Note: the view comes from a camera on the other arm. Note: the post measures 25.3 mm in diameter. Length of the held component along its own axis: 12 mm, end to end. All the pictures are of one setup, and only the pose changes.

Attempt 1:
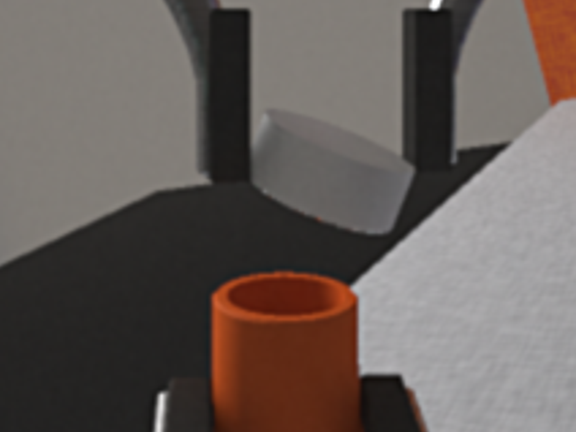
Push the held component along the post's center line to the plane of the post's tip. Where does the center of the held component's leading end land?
(317,271)

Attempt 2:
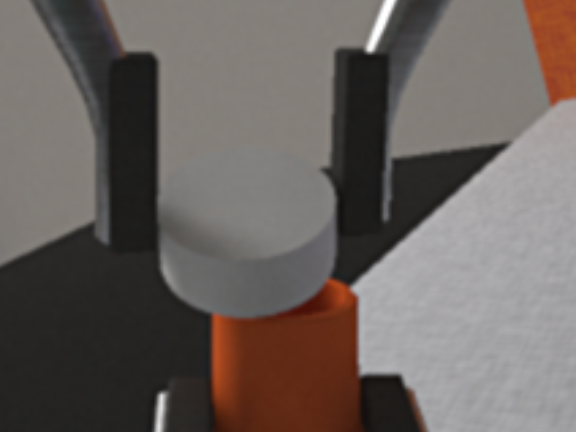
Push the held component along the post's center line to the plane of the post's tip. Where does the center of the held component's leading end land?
(248,297)

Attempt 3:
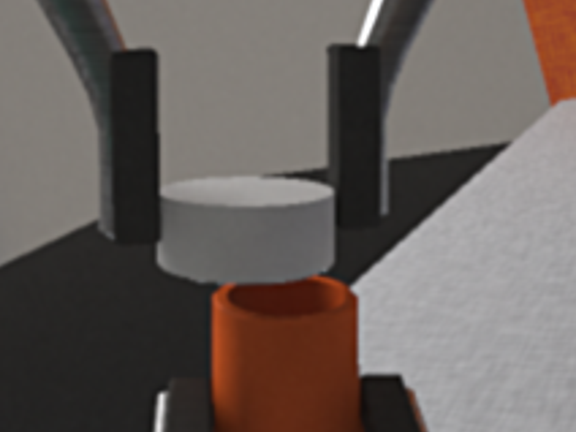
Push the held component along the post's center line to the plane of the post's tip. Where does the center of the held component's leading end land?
(246,300)

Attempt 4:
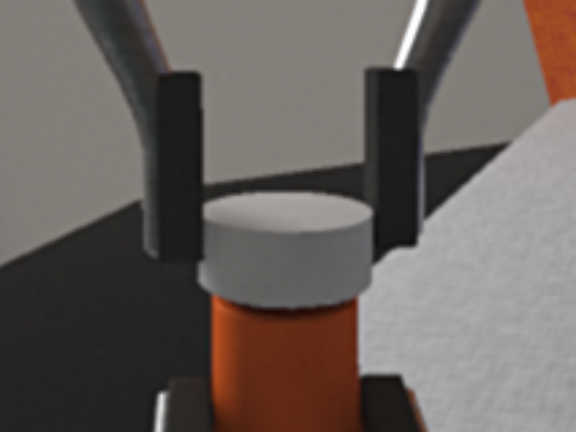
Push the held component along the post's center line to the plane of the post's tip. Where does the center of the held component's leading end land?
(285,294)

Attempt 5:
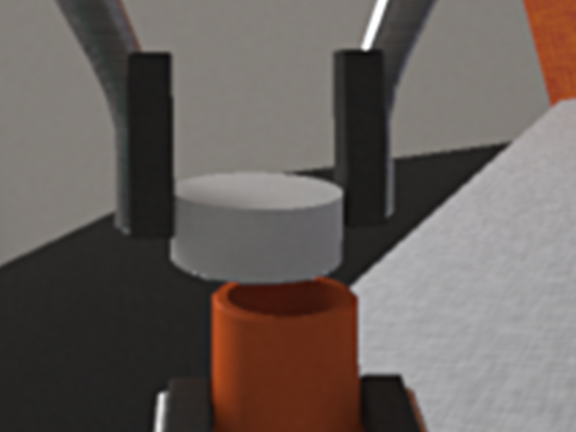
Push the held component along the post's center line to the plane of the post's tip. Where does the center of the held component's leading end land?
(256,291)

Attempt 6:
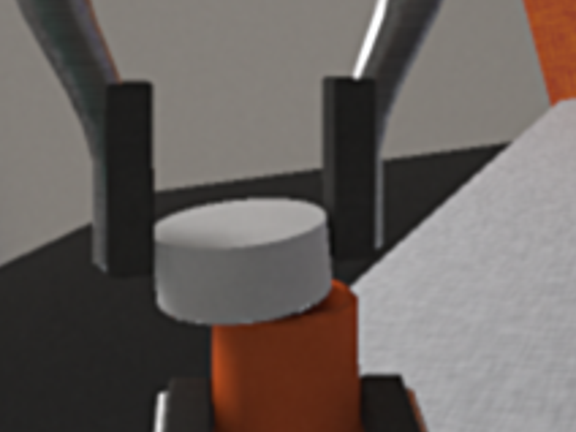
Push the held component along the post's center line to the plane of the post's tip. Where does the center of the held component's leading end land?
(245,299)
